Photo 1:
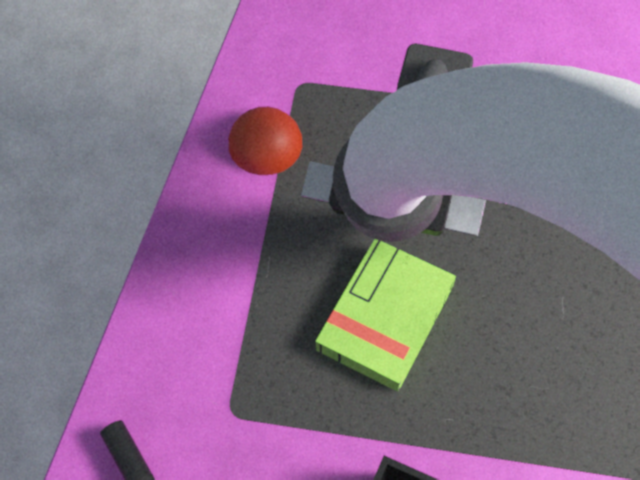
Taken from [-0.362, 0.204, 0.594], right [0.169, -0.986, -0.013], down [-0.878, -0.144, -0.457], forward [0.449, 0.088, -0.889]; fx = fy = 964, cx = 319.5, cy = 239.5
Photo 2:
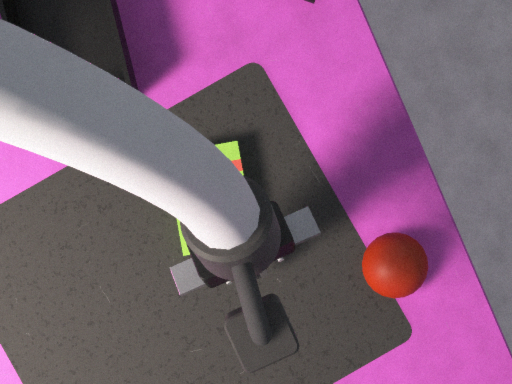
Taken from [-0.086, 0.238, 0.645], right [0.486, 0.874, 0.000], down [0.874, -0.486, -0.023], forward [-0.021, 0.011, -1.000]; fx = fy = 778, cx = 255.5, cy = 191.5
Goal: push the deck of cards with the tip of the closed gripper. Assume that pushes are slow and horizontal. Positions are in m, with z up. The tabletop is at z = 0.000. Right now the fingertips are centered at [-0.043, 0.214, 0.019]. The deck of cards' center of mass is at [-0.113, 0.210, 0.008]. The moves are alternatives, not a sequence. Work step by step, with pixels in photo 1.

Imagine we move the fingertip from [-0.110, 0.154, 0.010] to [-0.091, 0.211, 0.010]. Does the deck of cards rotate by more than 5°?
Center of mass: [386, 313]
Path: [472, 321] to [389, 281]
Looking along the push, its line passes 0.021 m right of the center of mass.
Pushing on the right turns it counterclockwise.
Answer: Yes.

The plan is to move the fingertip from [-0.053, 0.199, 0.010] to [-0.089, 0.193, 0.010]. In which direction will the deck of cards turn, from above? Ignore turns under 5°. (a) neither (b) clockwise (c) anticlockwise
Center of mass: [386, 313]
Path: [414, 234] to [417, 282]
Looking along the push, its line passes 0.022 m left of the center of mass.
Pushing on the left turns it clockwise.
Answer: b

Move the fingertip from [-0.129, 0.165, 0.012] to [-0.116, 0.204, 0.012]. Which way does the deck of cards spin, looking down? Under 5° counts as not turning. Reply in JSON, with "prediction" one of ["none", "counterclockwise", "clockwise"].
Center of mass: [386, 313]
Path: [451, 344] to [395, 317]
Looking along the push, its line passes 0.001 m left of the center of mass.
That leaves almost no lever to turn it.
Answer: {"prediction": "none"}
